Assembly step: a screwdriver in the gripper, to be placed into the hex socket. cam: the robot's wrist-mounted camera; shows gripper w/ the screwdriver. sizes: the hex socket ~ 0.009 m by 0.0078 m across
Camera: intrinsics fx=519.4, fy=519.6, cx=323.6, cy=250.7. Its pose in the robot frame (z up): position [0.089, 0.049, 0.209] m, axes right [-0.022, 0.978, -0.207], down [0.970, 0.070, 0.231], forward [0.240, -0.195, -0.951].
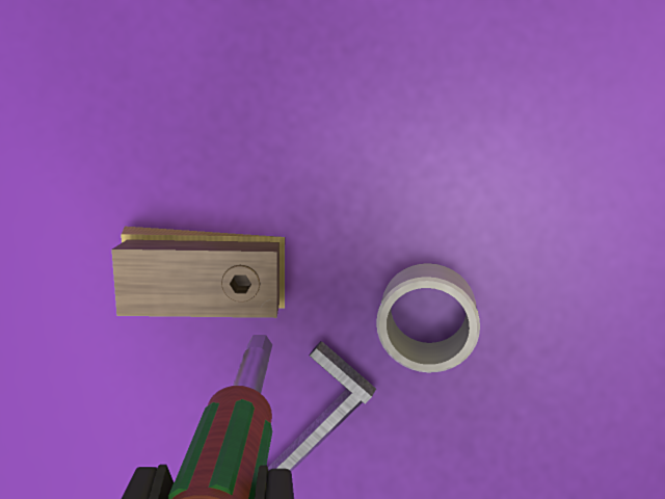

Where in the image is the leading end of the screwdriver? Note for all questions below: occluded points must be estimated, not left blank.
(260, 344)

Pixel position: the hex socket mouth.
(240, 284)

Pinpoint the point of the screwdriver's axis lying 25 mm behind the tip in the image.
(248, 384)

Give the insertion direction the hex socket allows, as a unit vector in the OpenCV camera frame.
[-0.02, -0.24, 0.97]

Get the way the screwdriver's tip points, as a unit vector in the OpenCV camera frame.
[0.02, -0.29, 0.96]

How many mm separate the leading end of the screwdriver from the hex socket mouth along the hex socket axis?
40 mm

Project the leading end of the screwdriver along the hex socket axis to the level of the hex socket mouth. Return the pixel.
(269, 303)

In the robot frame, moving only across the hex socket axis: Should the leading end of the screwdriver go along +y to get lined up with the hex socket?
no

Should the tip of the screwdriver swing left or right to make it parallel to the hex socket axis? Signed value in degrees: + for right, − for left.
-1

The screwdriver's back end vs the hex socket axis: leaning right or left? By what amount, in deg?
1° left

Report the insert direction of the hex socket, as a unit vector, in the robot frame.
[0.00, -0.23, -0.97]

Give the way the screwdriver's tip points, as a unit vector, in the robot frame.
[-0.05, -0.19, -0.98]

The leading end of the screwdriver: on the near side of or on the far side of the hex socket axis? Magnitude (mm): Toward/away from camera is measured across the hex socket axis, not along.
4 mm to the far side

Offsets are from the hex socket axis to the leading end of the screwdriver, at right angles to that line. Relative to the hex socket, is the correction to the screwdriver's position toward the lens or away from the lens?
Toward the lens

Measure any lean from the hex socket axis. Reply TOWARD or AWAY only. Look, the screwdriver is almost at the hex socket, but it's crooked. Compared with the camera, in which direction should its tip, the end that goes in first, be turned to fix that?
AWAY

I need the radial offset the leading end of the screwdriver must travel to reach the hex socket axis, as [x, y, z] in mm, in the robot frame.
[-7.9, -11.4, 2.7]

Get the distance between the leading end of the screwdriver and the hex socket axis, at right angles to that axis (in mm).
14
